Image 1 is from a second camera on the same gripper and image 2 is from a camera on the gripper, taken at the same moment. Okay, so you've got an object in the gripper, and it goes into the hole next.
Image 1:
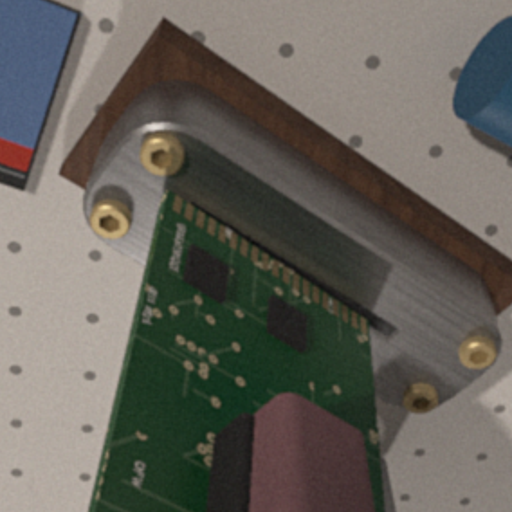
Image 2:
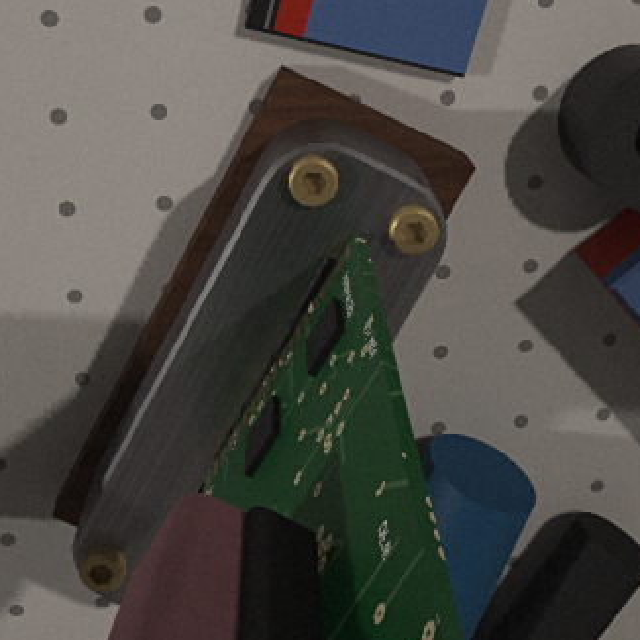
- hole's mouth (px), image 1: (296, 276)
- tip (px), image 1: (270, 261)
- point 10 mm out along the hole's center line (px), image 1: (296, 319)
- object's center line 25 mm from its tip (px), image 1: (265, 379)
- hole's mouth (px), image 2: (265, 391)
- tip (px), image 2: (282, 361)
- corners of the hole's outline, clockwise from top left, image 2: (329, 258), (346, 266), (206, 516), (189, 508)
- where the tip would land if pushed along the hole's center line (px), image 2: (282, 360)
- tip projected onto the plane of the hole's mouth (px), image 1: (270, 260)

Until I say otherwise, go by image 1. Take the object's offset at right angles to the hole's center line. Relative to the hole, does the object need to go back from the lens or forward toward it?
Back from the lens, 2.9 mm.

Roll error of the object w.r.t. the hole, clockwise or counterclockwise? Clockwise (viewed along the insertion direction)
clockwise

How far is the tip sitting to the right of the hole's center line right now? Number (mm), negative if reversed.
-4.0

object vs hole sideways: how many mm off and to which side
4.0 mm, left

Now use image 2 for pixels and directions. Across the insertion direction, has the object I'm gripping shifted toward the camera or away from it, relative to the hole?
It has shifted toward the camera.
